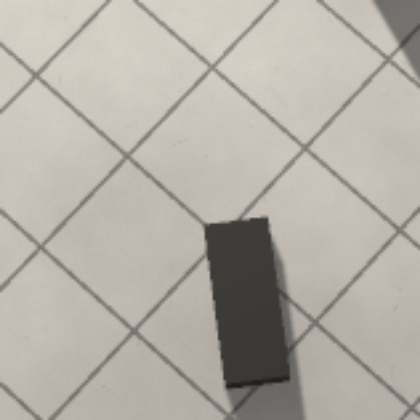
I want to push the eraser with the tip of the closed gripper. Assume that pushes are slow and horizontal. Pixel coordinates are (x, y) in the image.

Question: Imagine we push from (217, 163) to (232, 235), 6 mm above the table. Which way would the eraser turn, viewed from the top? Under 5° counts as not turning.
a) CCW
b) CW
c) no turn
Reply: c

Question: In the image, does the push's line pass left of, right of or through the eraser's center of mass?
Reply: Through it

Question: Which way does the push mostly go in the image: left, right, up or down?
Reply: down
